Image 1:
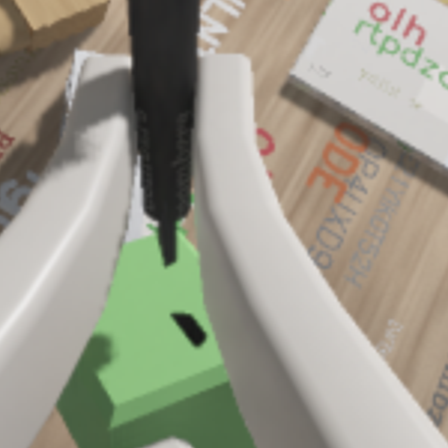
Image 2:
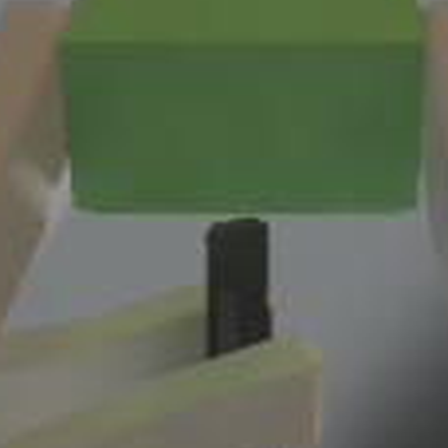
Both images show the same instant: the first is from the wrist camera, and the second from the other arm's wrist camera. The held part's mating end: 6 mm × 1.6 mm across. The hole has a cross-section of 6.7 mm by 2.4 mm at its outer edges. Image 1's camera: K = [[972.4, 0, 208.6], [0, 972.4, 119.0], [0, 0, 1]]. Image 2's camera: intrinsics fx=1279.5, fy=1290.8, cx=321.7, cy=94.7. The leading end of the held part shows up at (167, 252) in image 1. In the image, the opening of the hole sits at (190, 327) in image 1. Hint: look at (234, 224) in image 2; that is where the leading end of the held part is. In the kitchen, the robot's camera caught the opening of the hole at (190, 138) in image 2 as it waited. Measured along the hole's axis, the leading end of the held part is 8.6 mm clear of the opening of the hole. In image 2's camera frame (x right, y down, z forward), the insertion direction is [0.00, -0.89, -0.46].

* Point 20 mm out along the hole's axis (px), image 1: (187, 181)
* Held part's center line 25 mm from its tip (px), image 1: (164, 50)
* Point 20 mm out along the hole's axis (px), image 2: (199, 319)
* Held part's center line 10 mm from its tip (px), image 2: (238, 311)
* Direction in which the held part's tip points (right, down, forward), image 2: [0.00, -0.88, -0.48]
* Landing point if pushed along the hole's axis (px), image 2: (231, 143)
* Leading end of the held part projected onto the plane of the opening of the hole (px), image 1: (169, 310)

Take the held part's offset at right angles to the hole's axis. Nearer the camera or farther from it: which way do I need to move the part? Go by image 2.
Farther from it.

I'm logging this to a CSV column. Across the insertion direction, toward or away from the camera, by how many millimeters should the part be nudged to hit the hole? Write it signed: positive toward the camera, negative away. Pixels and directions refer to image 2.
-1.2

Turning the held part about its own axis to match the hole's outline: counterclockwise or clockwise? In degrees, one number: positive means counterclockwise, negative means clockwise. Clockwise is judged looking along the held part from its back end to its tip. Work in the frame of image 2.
17

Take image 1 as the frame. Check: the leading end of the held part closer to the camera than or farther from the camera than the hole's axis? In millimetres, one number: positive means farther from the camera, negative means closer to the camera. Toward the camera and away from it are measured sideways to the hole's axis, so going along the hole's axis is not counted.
3.1

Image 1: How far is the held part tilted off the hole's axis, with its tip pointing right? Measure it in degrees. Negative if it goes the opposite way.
-1

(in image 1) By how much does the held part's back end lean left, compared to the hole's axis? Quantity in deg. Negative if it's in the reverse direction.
-1
